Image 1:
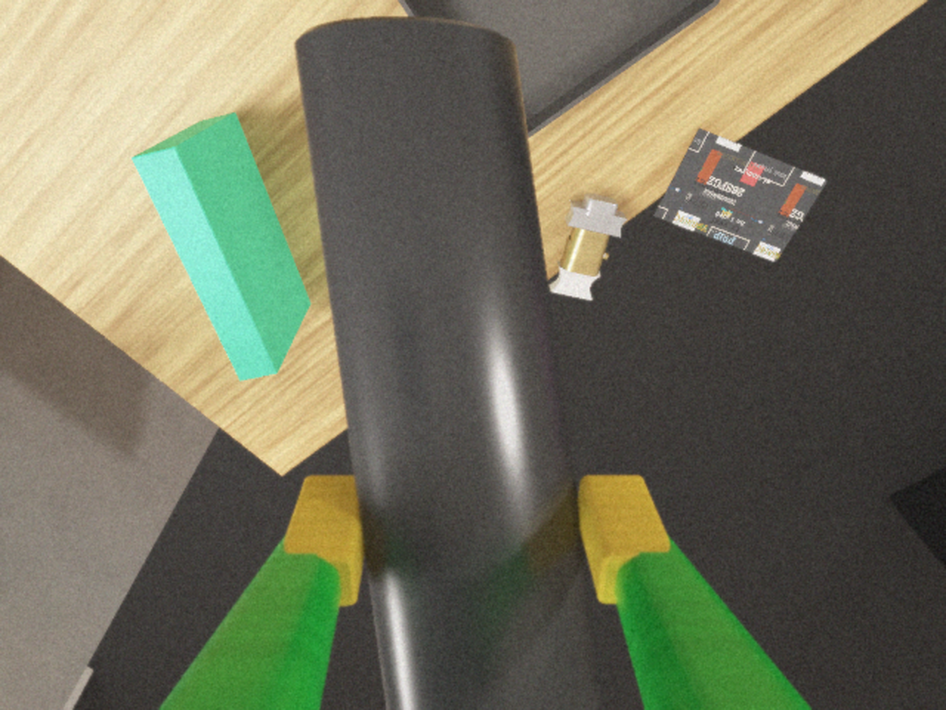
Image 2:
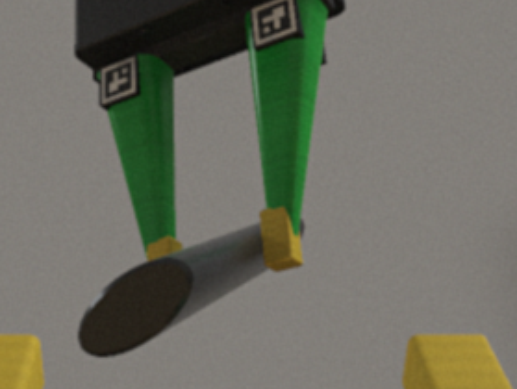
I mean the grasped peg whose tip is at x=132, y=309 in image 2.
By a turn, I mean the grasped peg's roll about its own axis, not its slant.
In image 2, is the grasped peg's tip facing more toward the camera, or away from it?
toward
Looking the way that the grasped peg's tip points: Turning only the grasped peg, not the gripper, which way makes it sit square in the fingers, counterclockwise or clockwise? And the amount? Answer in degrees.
counterclockwise, 20 degrees
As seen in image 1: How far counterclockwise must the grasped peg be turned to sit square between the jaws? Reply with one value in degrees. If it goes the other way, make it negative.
20
